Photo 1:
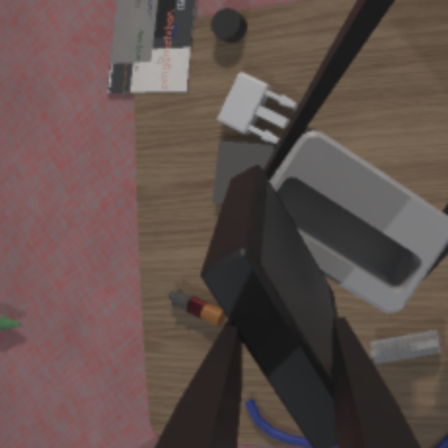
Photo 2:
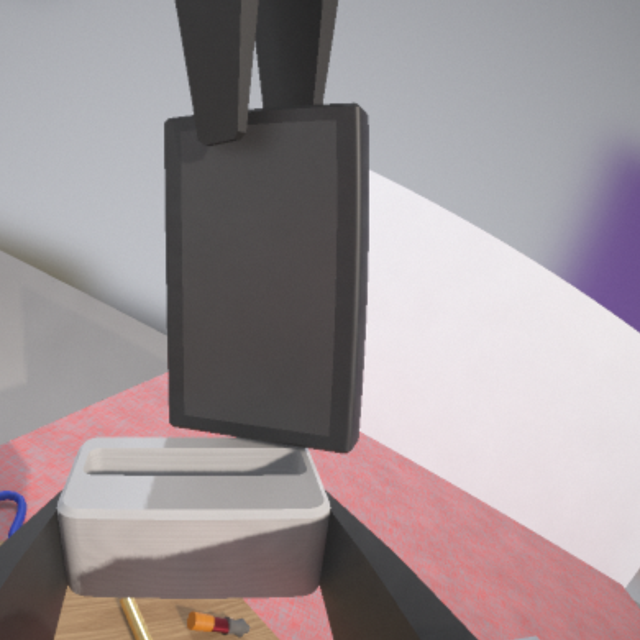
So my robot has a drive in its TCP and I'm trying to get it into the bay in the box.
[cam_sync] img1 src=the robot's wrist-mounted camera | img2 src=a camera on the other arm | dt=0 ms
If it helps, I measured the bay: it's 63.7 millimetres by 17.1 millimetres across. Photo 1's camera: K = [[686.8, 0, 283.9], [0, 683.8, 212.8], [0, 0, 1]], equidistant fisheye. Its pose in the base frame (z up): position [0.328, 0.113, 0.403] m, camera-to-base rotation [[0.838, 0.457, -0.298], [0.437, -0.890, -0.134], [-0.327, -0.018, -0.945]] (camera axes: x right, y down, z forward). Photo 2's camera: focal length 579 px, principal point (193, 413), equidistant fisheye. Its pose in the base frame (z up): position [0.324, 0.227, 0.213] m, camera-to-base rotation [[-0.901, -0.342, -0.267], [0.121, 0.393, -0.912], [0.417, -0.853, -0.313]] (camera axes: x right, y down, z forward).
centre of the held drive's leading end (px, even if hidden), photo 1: (283, 238)
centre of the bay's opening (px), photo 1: (346, 236)
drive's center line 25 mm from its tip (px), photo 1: (283, 261)
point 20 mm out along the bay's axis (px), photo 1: (354, 248)
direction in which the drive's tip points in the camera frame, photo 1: [0.00, -0.27, 0.96]
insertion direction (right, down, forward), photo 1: [-0.05, -0.18, 0.98]
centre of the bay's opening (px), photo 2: (195, 461)
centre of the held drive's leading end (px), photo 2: (260, 434)
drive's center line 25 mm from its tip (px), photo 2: (262, 355)
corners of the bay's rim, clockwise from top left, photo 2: (90, 447), (299, 447), (309, 474), (80, 475)
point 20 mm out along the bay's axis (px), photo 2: (195, 396)
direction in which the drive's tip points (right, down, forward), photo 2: [0.01, 0.96, 0.29]
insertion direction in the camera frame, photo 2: [0.00, 0.92, 0.39]
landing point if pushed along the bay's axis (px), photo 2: (260, 441)
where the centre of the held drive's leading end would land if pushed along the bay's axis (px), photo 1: (283, 237)
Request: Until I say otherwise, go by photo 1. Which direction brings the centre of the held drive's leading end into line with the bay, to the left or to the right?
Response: right
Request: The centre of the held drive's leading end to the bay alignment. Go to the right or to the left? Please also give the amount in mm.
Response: 24.3 mm right
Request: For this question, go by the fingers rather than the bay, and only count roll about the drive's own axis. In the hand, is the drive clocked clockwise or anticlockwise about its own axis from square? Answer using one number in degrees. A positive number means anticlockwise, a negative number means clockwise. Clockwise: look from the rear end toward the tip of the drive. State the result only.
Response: 29
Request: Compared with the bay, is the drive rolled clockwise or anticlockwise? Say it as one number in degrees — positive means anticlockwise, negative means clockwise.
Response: -28
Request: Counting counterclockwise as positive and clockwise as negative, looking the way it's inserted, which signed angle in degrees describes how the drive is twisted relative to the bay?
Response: -28°
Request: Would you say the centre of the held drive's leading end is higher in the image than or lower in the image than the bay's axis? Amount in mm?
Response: 0.1 mm lower
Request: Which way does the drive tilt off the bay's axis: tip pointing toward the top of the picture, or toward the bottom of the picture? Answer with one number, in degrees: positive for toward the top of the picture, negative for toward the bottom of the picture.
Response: 5
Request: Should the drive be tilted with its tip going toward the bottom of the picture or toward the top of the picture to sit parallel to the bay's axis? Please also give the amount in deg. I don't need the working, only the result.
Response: 5° down
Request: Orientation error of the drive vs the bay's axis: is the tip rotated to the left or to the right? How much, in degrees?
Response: 3° right
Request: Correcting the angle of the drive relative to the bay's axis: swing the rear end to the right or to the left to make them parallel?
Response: right
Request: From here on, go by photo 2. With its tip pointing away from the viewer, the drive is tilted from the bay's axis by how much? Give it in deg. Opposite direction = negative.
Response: -6
